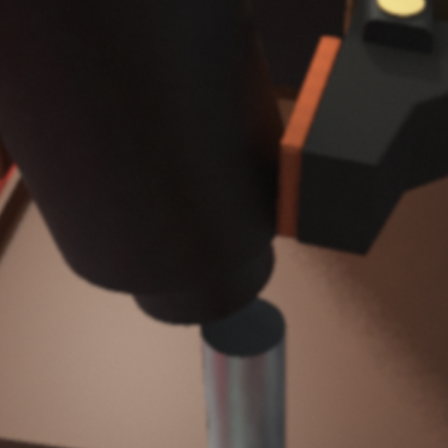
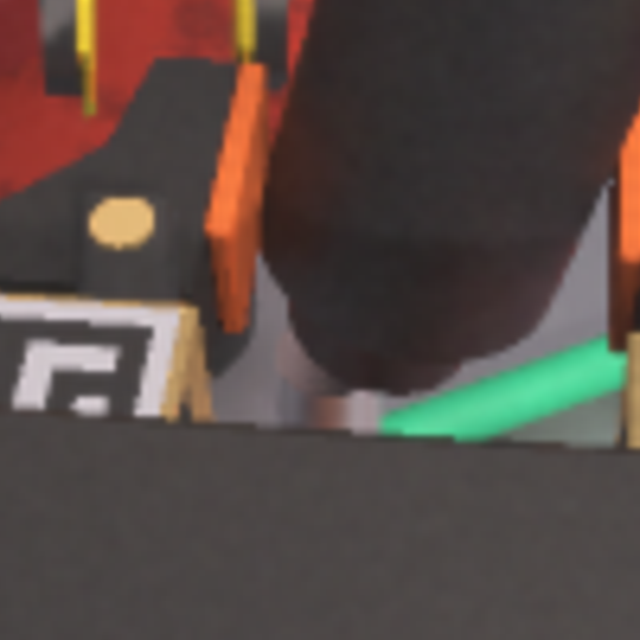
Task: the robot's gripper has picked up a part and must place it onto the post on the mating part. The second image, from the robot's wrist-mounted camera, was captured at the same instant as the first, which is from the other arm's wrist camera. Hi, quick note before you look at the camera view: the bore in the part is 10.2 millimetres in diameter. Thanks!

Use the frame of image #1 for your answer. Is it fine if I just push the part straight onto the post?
No. Swing the part's back end 13° right, pivoting on its bottom. Shift the part 3.9 mm right and 2.3 mm towards the camera. Then guide it straight on.
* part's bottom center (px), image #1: (203, 271)
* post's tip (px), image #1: (243, 325)
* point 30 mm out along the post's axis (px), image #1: (235, 104)
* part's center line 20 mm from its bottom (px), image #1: (148, 129)
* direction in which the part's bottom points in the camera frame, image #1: [0.17, 0.67, 0.72]
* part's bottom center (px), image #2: (379, 323)
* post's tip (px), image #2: (328, 354)
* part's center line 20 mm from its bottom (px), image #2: (439, 157)
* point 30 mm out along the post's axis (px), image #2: (328, 115)
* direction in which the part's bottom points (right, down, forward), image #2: [-0.28, 0.68, 0.68]
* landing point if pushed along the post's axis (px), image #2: (377, 368)
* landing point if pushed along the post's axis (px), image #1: (206, 312)
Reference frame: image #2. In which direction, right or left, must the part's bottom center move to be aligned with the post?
left
